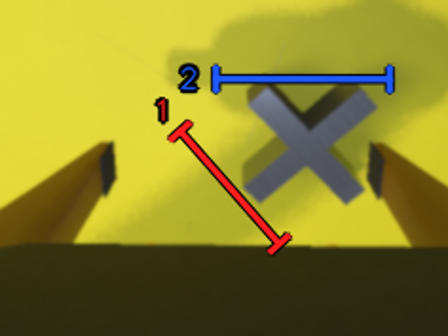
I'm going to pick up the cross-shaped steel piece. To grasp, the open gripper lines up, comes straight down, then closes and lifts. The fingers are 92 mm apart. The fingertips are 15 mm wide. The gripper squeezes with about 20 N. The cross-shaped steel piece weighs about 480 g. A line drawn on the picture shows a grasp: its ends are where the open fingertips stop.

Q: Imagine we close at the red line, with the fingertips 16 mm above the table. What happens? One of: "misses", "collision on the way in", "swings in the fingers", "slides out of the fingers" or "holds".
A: misses
